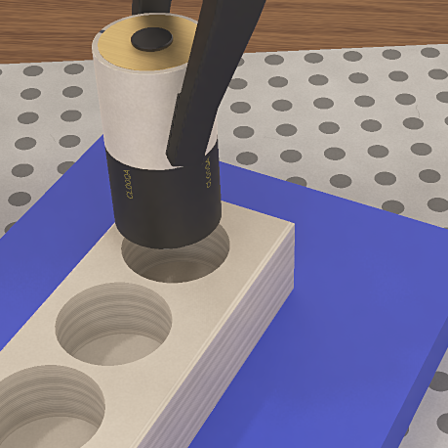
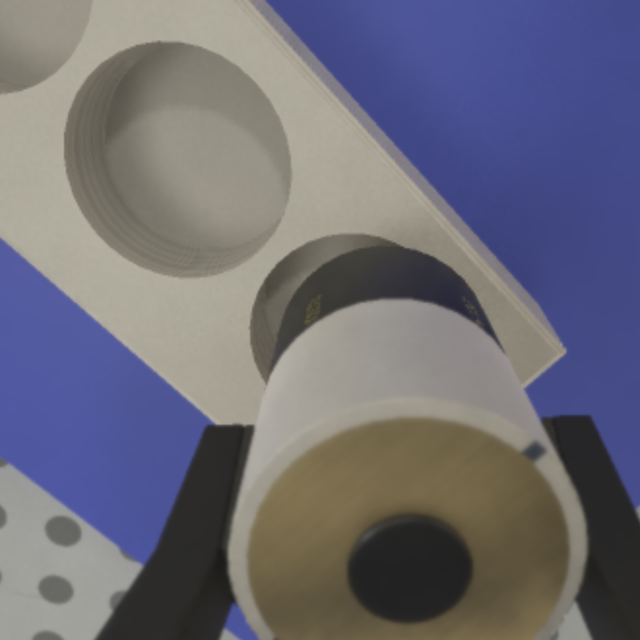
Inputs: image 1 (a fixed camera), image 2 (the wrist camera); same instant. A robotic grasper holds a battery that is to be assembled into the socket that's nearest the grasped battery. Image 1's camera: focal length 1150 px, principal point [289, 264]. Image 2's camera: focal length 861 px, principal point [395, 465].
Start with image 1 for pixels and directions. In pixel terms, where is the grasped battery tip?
[168, 215]
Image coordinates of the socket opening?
[175, 245]
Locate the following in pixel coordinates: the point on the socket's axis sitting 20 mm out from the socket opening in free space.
[172, 195]
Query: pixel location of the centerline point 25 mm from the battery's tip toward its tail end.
[162, 149]
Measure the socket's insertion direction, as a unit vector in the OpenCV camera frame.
[-0.01, 0.74, 0.68]
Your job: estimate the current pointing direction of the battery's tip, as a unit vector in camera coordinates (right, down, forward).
[0.00, 0.75, 0.66]
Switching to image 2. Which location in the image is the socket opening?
[352, 337]
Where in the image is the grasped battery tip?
[384, 352]
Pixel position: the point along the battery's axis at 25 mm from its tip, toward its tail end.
[391, 414]
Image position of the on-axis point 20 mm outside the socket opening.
[349, 381]
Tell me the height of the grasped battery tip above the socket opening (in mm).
8.3
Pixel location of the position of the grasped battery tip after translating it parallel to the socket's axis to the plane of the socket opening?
[383, 335]
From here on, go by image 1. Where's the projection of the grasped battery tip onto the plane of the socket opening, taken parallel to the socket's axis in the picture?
[169, 235]
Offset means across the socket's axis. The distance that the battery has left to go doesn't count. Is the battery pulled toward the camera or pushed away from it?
pushed
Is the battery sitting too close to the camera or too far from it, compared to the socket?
Too far
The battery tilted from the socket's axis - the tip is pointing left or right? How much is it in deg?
0.8° right
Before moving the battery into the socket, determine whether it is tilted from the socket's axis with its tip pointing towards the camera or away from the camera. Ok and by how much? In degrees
1.5° towards
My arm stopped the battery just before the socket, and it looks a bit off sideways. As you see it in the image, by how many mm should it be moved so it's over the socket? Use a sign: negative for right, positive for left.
-1.6 mm
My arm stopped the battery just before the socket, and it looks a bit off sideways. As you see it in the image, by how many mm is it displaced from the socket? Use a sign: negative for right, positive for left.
+1.6 mm
